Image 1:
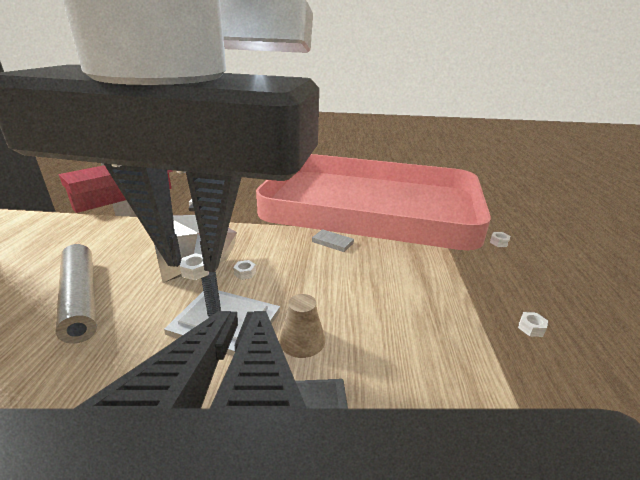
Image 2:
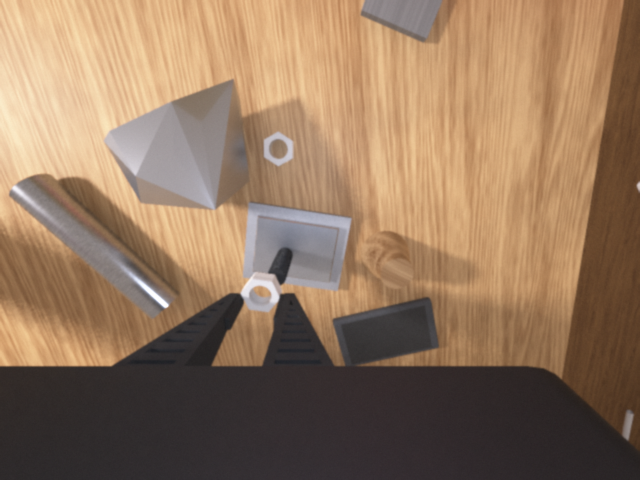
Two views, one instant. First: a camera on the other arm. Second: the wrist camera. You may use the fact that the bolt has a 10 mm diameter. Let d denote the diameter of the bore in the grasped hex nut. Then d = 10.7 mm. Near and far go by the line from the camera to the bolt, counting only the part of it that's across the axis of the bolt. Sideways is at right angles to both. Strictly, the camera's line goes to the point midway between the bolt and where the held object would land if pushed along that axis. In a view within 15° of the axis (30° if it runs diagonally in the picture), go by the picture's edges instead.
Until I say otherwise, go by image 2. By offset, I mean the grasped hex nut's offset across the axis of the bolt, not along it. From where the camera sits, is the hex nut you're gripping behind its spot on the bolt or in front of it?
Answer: Behind
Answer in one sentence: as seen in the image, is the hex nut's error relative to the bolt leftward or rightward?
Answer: Its error is leftward.
